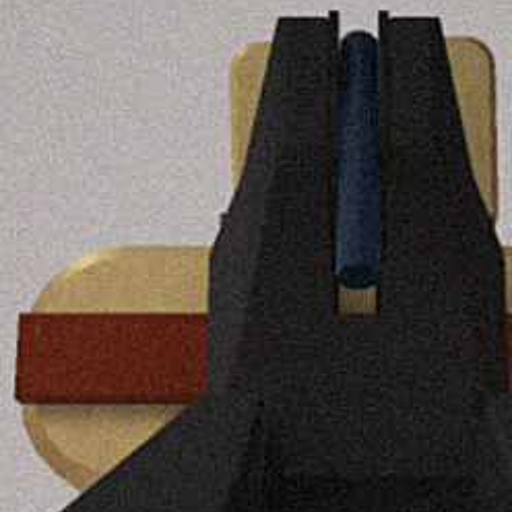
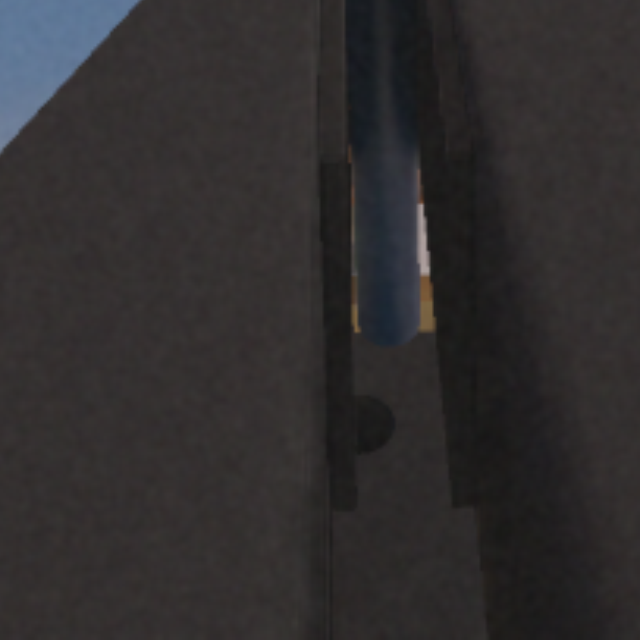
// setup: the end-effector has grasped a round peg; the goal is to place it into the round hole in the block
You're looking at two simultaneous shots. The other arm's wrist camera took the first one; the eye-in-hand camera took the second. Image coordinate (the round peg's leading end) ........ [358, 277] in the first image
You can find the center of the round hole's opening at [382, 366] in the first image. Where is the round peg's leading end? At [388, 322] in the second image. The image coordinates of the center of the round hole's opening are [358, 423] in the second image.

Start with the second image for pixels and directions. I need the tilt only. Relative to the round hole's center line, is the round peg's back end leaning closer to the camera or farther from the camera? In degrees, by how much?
Closer, 1.2°
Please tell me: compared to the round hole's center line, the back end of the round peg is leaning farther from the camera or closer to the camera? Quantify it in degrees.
Closer, 1.2°
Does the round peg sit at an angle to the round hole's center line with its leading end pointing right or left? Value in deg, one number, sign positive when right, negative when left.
0.2
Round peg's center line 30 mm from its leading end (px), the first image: [358, 60]
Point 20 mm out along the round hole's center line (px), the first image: [380, 199]
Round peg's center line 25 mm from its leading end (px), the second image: [381, 37]
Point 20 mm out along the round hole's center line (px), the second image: [351, 217]
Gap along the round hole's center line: 10.2 mm
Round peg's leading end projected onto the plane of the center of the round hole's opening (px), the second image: [390, 422]
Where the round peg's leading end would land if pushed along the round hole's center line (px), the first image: [358, 365]
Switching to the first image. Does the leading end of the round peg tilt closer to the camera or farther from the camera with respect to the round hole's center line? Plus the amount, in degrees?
Closer, 1.2°
